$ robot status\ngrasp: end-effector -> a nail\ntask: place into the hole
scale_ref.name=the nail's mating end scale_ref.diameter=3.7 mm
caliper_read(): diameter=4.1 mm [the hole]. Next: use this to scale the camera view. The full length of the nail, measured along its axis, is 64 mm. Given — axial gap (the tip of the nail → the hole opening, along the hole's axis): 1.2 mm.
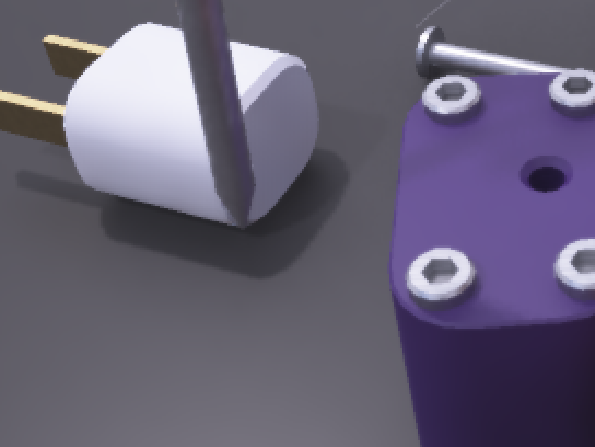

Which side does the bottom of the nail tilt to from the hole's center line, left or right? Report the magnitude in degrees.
left, 4°
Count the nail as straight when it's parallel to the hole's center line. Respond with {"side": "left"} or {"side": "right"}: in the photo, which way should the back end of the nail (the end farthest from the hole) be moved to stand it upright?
{"side": "left"}
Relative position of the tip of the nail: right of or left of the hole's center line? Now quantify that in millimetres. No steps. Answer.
left, 31.3 mm
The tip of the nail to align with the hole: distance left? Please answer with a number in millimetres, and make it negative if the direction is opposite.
-31.3
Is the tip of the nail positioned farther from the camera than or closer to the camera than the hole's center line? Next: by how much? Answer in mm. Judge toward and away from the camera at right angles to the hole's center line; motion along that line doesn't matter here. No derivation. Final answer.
closer, 0.8 mm
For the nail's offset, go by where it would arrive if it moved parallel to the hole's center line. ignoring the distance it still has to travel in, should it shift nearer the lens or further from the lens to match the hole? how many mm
further from the lens, 0.8 mm
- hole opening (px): [546, 173]
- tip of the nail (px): [243, 227]
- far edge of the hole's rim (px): [542, 161]
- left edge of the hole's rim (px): [528, 176]
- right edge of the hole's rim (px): [564, 169]
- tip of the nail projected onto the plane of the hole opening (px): [245, 235]
